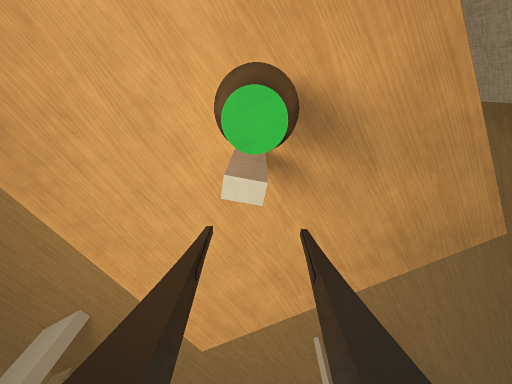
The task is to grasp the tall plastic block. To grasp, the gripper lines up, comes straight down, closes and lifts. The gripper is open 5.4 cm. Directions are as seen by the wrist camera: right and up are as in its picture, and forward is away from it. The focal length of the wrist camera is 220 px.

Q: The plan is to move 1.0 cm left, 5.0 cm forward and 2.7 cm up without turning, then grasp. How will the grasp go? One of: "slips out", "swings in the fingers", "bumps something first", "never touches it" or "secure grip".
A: secure grip

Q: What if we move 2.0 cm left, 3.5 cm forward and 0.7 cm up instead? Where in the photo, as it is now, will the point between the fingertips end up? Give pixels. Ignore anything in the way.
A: (231, 213)

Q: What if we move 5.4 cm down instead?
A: (256, 317)

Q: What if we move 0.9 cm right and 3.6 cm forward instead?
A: (268, 222)

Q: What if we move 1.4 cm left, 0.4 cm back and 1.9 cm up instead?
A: (232, 199)
